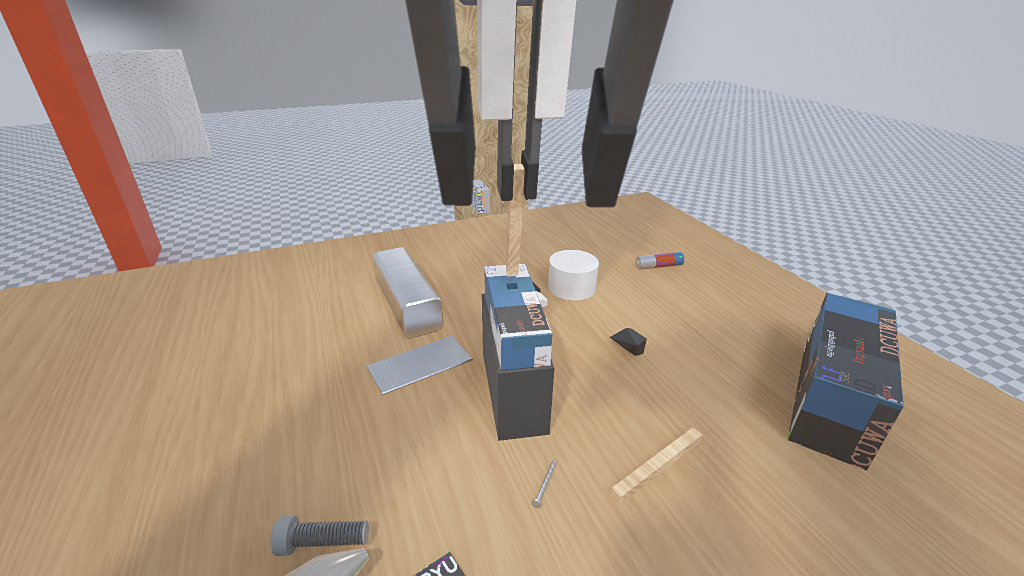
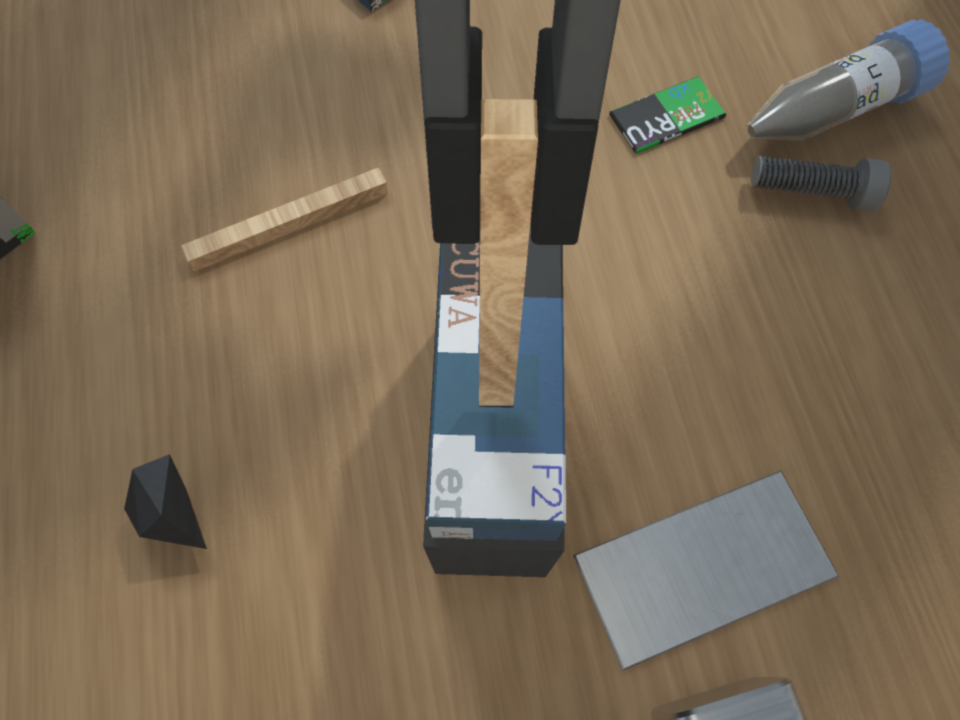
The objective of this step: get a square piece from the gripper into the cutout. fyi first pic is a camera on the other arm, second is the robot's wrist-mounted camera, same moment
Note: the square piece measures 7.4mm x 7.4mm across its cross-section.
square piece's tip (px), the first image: (512, 273)
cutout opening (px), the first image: (512, 285)
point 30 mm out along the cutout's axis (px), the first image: (512, 246)
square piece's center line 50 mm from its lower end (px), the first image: (515, 208)
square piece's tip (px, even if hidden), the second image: (496, 391)
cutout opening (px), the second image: (496, 390)
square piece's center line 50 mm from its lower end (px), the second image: (503, 248)
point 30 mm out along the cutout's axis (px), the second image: (500, 338)
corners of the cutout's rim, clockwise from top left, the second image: (480, 374), (513, 375), (513, 407), (479, 406)
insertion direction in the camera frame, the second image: [0.00, 0.37, 0.93]
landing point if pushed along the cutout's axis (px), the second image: (495, 403)
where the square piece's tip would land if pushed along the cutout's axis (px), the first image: (511, 283)

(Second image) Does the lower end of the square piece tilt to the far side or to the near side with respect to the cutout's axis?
near side

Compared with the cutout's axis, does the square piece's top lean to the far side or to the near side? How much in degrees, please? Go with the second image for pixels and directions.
far side, 8 deg

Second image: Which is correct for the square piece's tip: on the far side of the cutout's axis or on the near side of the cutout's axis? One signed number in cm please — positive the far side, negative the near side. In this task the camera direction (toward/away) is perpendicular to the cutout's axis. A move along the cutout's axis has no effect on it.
-0.30
